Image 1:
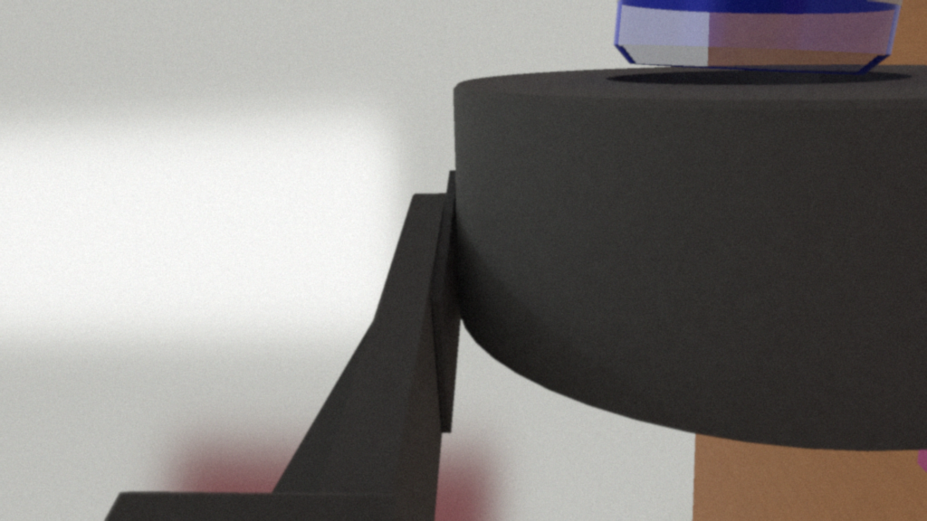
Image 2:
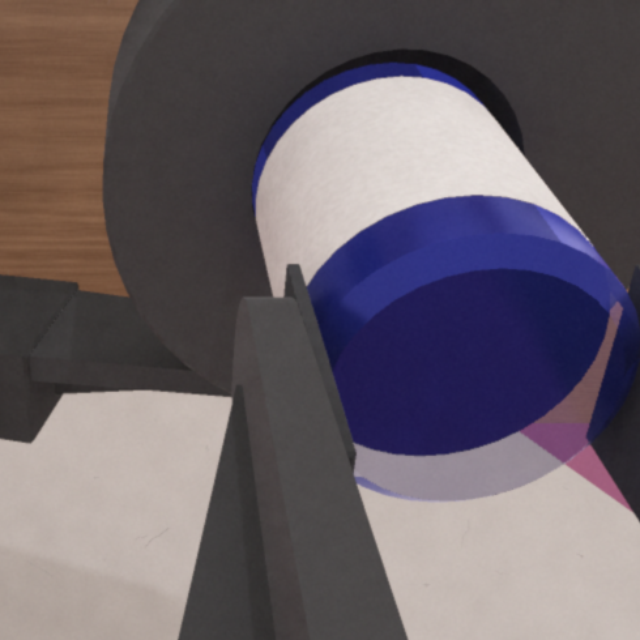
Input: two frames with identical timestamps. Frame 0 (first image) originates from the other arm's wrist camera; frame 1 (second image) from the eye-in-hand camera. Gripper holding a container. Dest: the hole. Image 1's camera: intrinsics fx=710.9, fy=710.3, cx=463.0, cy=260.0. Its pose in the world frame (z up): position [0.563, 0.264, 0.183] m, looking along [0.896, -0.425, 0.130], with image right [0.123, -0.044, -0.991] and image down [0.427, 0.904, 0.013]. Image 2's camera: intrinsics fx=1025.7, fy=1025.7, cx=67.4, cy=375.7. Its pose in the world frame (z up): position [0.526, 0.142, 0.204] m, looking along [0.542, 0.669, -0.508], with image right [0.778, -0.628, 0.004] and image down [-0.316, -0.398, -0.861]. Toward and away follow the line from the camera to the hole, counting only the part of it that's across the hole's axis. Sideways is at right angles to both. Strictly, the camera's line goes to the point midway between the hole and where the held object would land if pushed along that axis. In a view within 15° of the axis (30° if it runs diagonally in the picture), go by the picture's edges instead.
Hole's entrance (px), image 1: (748,76)
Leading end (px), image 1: (741,68)
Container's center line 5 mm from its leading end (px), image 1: (748,21)
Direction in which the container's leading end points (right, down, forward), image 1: [-0.04, 0.96, 0.28]
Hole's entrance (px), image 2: (385,183)
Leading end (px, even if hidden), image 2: (370,174)
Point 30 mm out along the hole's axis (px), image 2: (449,300)
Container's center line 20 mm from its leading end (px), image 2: (408,257)
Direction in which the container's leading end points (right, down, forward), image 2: [0.04, -0.58, 0.81]
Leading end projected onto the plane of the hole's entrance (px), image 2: (368,172)
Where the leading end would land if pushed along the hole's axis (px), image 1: (740,77)
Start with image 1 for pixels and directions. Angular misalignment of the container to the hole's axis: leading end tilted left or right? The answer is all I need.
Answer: Left
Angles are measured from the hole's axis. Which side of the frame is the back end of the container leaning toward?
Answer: Right
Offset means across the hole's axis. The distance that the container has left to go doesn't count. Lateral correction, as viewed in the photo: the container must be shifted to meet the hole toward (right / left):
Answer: Right
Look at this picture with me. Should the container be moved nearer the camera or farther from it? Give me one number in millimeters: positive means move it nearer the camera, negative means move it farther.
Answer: -2.5 mm
